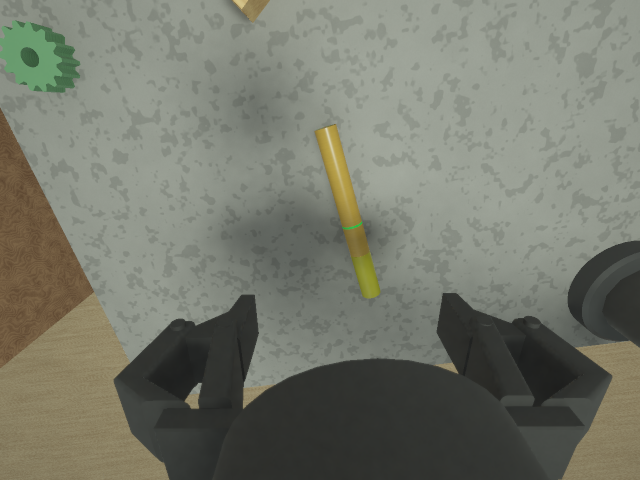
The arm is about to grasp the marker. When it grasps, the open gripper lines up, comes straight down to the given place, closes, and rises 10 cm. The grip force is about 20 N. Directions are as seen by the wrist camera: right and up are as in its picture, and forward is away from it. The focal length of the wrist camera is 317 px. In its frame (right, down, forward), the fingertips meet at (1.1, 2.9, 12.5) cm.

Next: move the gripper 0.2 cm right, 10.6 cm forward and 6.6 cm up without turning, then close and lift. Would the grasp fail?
Yes.

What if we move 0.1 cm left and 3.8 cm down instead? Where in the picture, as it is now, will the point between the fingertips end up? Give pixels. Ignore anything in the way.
(344, 411)

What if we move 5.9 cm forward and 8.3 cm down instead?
(338, 433)

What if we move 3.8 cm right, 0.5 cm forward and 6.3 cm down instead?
(440, 465)

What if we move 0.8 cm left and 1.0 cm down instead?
(327, 339)
